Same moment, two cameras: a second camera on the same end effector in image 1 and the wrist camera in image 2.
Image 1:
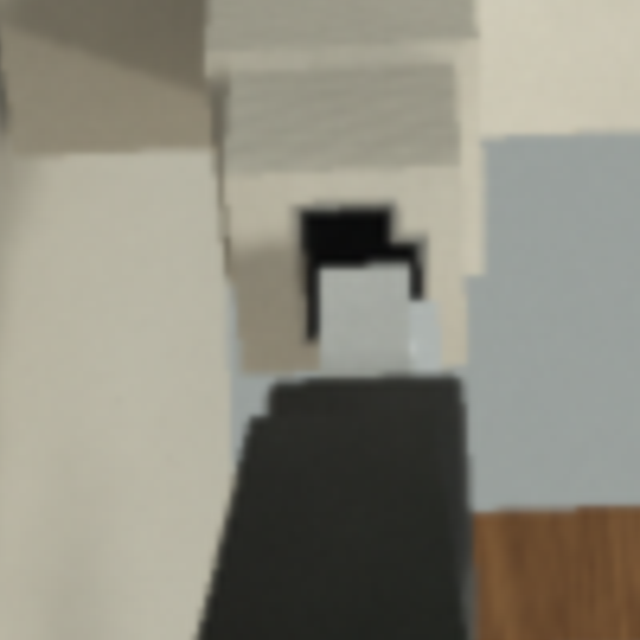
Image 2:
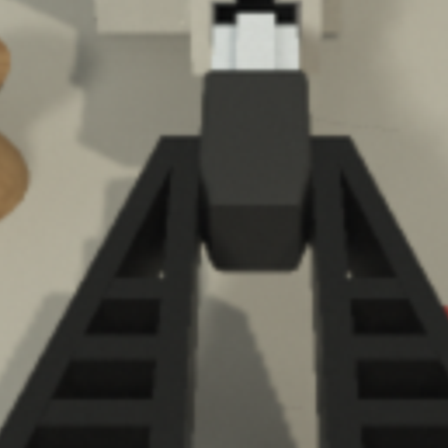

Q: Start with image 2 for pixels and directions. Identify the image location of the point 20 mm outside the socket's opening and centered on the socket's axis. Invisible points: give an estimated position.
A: [256, 106]
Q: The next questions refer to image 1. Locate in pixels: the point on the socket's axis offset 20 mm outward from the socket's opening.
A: [348, 427]
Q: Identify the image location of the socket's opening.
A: [348, 273]
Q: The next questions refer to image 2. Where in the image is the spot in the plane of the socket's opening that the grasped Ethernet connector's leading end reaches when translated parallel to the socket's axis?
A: [255, 15]
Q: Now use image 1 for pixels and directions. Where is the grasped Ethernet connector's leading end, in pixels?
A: [367, 328]
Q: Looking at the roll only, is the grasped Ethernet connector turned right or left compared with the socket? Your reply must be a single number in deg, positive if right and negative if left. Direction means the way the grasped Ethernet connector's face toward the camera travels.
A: 0.0
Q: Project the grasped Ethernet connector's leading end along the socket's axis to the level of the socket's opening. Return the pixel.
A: [367, 272]
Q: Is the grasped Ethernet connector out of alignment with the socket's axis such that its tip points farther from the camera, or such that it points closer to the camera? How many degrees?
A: farther, 0.2°
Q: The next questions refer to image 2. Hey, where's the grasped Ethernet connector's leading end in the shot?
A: [255, 45]
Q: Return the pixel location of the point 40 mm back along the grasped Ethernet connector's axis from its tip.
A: [255, 238]
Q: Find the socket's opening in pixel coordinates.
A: [255, 23]
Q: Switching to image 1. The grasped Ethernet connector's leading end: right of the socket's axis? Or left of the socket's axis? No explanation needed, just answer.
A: right
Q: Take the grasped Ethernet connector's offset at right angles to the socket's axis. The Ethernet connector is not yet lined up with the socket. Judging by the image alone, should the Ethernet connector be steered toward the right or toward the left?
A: Toward the left
